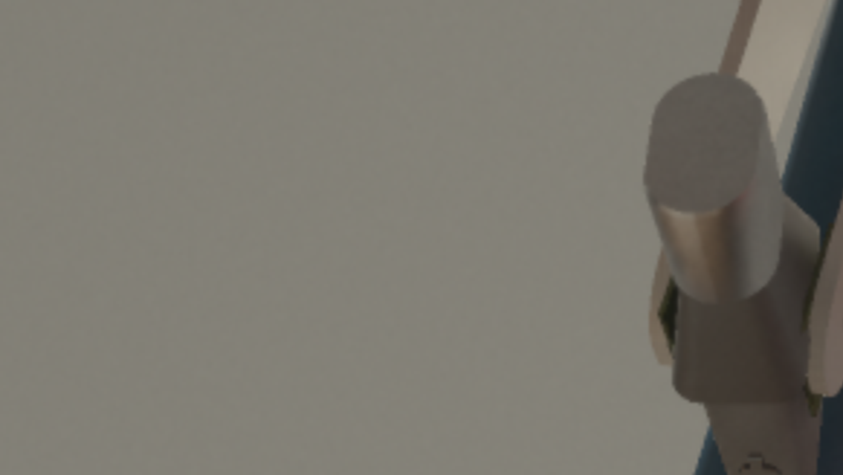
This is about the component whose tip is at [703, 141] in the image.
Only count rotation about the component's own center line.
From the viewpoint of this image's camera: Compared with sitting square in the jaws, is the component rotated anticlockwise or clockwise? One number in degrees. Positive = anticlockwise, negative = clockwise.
11

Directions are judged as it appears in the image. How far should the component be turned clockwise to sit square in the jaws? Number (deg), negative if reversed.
11
